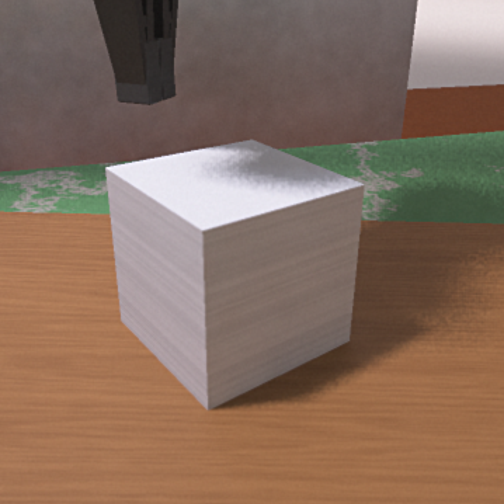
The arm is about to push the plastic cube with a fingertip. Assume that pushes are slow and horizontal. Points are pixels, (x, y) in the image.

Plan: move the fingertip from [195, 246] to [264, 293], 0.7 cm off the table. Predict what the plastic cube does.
It slides, and turns clockwise by about 20° (seen from above).
